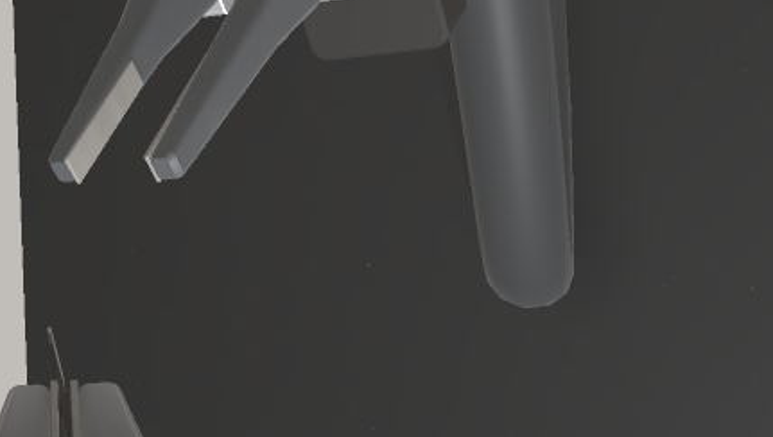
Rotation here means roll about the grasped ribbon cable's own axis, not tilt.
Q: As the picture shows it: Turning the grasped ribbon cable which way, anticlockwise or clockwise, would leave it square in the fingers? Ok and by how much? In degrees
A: Clockwise, 12 deg
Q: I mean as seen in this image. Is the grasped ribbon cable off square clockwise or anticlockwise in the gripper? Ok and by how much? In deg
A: Anticlockwise, 12 deg
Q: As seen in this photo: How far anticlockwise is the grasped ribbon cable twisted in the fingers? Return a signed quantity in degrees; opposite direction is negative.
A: 12
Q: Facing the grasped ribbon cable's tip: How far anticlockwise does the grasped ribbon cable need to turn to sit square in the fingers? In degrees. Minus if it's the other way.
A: 12
